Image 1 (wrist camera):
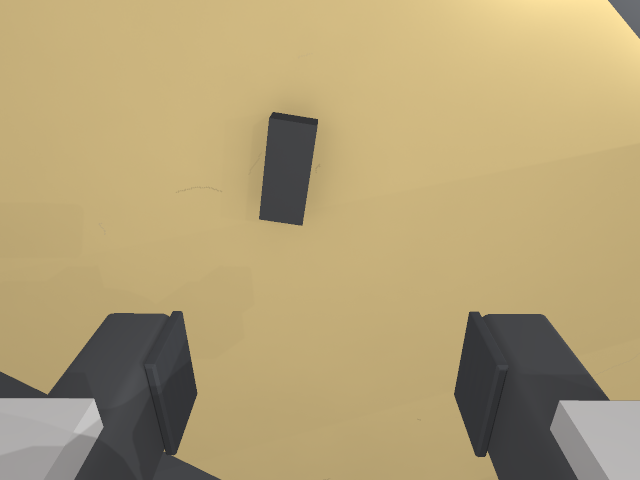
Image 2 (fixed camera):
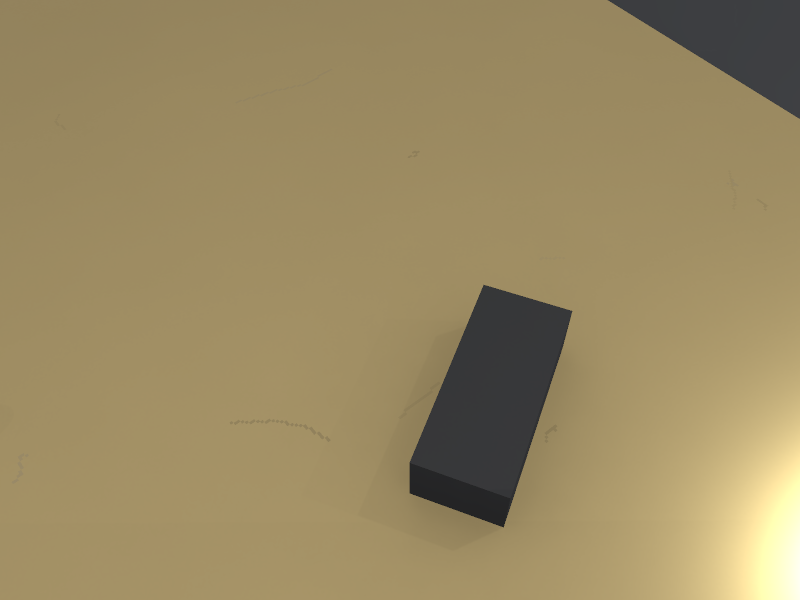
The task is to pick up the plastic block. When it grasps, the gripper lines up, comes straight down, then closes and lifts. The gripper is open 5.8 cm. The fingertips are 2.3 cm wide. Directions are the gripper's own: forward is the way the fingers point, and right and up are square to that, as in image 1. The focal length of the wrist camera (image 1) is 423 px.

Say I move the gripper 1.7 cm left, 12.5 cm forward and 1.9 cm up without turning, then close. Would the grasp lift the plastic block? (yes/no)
yes

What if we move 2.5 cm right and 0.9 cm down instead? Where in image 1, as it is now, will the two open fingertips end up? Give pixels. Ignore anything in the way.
[308, 385] and [567, 386]

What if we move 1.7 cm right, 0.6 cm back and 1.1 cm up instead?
[263, 329] and [569, 330]
